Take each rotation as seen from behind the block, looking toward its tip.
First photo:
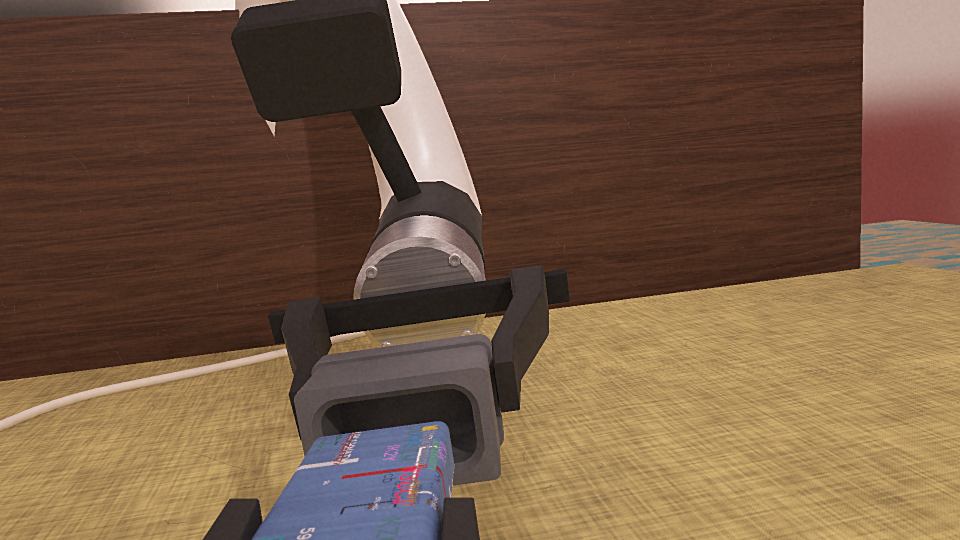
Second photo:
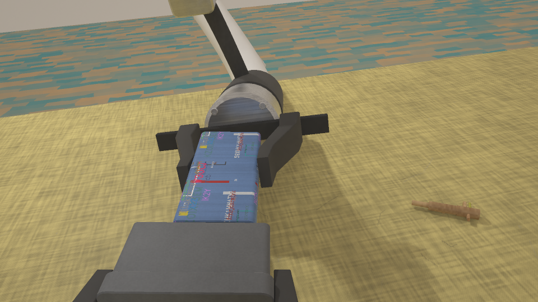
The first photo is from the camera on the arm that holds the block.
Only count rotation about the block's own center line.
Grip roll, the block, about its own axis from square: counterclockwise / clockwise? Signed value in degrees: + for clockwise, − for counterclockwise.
-7.7
